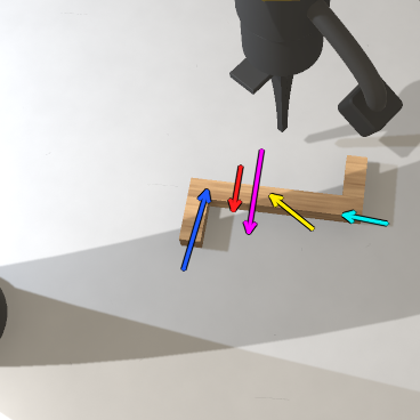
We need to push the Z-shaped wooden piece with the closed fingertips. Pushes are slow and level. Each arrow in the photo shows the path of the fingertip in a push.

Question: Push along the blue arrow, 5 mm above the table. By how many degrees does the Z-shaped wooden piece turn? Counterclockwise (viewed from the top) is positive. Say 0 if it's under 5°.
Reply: -26

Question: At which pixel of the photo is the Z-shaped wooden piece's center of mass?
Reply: (275, 200)

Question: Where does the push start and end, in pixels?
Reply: From (183, 269) to (206, 191)
